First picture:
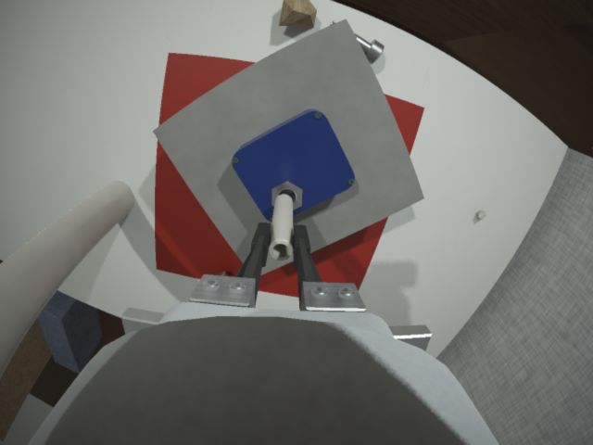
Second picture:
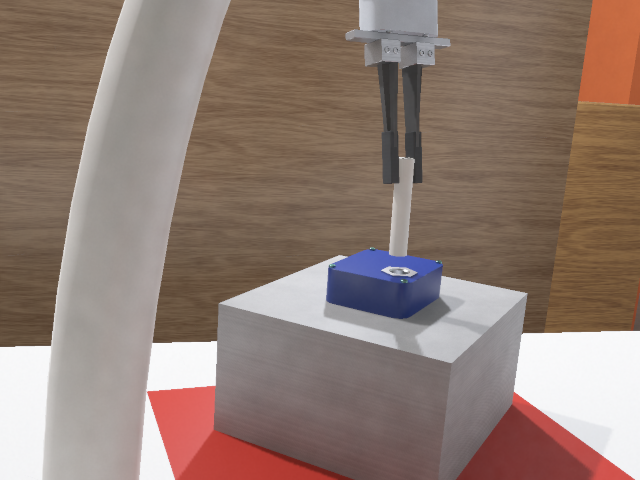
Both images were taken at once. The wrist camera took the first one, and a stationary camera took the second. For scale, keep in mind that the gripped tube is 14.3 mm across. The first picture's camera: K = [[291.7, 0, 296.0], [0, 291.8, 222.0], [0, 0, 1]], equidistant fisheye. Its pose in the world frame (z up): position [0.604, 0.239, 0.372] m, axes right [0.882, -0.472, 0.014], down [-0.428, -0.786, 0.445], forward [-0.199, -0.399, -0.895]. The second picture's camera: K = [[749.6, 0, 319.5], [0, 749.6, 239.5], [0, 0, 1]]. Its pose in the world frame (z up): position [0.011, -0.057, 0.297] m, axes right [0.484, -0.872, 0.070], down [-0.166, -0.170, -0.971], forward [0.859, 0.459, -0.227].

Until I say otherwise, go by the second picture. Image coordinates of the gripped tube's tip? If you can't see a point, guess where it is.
(397, 254)

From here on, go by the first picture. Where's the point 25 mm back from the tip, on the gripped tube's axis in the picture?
(283, 214)

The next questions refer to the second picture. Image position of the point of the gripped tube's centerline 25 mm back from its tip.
(400, 223)

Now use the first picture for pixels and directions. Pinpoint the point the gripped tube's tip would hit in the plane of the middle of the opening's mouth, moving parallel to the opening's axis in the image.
(284, 196)

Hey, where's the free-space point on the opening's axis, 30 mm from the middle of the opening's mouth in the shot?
(286, 212)

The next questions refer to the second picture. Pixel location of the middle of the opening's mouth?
(399, 271)

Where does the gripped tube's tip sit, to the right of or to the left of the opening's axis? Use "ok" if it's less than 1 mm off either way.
left

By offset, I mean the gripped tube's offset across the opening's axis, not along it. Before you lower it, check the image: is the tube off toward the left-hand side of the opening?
Yes

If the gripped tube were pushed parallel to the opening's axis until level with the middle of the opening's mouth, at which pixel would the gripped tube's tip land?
(396, 271)

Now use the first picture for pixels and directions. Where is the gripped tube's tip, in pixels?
(283, 202)

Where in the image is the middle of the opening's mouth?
(287, 197)

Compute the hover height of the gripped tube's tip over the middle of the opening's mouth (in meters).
0.014

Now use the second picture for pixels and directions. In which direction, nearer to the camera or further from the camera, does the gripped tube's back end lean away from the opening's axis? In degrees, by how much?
1° further

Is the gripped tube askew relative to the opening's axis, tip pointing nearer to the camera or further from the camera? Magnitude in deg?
1° nearer

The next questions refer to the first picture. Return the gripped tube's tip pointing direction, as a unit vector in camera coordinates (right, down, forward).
[-0.02, -0.42, 0.91]

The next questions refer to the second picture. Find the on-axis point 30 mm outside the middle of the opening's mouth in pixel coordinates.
(403, 235)

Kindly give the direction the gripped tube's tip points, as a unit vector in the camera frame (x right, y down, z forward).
[-0.06, 0.98, 0.20]
